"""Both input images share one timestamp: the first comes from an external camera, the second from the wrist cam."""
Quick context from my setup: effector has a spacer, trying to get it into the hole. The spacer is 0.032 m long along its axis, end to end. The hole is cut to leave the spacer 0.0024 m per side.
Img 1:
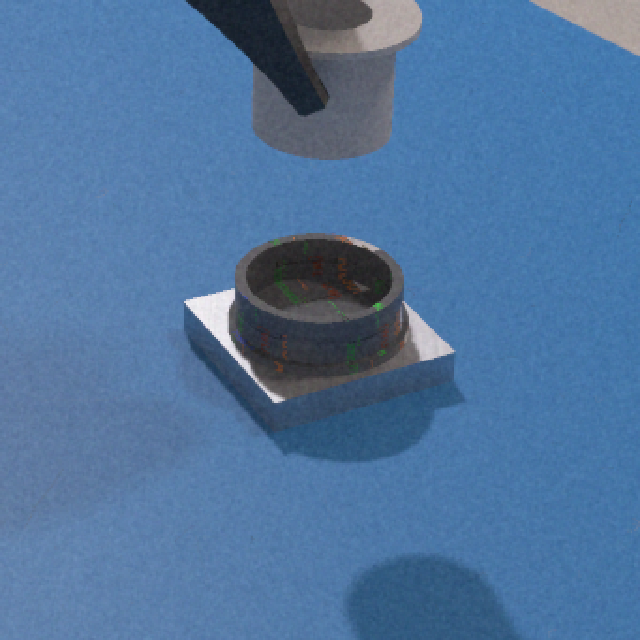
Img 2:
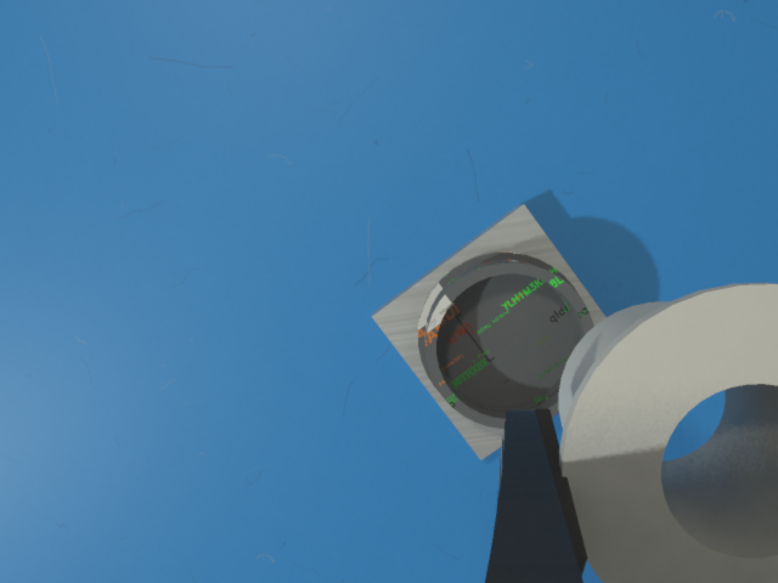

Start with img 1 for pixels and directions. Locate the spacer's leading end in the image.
(322, 127)
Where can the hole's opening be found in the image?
(319, 276)
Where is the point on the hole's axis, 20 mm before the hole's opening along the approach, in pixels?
(320, 214)
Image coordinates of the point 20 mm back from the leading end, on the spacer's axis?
(324, 55)
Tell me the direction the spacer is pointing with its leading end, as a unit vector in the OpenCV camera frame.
[-0.14, 0.82, 0.56]
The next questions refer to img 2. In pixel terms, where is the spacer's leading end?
(659, 399)
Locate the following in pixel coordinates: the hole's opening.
(510, 347)
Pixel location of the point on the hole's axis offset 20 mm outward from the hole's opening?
(523, 365)
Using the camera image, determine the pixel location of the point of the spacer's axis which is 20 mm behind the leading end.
(710, 438)
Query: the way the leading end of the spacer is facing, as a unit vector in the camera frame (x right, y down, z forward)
[0.07, -0.11, 0.99]
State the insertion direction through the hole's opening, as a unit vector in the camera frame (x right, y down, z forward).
[0.04, -0.12, 0.99]
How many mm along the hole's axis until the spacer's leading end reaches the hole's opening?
56.2 mm
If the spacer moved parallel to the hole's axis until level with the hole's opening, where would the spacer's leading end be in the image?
(576, 337)
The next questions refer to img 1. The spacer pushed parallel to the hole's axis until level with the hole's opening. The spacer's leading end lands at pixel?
(320, 312)
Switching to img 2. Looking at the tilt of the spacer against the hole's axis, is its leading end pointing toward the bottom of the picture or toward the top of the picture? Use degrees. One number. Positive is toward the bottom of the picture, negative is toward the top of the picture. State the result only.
0.9
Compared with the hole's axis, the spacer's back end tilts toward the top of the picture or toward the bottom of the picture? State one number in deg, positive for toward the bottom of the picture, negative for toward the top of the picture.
-0.9
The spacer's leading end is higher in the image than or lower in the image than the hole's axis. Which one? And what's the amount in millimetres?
2.9 mm higher
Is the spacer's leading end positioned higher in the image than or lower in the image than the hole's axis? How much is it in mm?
2.9 mm higher
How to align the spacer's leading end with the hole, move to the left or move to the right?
left
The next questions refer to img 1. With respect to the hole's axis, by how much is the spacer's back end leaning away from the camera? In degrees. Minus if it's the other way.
1.2
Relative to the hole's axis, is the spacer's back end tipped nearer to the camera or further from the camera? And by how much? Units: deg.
1.2 deg further
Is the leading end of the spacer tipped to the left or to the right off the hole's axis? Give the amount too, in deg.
1.1 deg left
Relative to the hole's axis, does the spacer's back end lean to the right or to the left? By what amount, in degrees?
1.1 deg right
